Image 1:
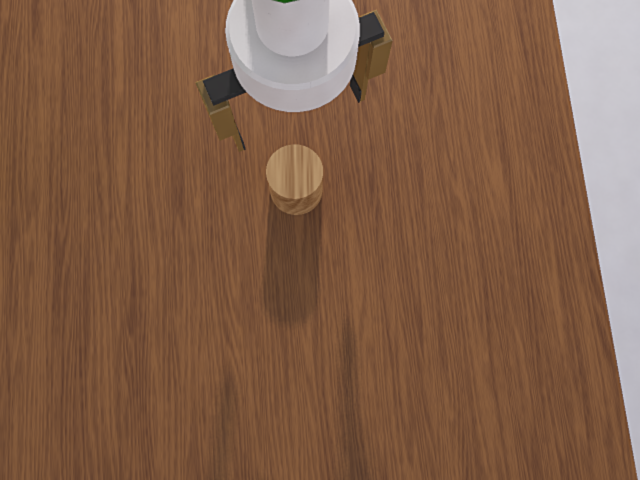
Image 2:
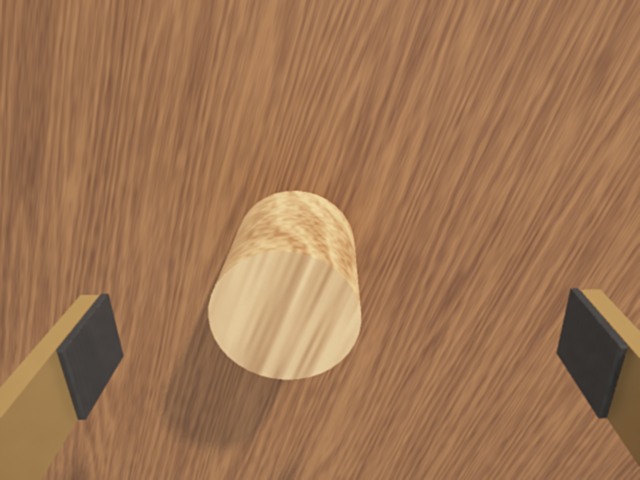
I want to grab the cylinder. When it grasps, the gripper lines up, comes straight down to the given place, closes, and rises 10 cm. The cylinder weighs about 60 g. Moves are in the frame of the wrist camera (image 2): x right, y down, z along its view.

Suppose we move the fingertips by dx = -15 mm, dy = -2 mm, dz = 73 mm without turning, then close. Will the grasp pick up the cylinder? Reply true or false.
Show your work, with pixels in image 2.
Open fingertips: (157, 284) and (423, 281)
Their height above the table: 28 mm
Way in: clear.
The fingers overlap it by 26 mm from their tips.
Width at the pads: 48 mm
Once gripped, the pads press on it head-on.
Weight: about 60 g
Center of mass: (290, 278), 2 mm horizontally from the middle of where it's gripped
The pads can hold that.
Answer: true

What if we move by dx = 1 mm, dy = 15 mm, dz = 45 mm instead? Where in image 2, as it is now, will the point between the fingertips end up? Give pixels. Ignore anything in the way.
(335, 347)

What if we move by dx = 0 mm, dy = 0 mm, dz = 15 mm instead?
(332, 314)
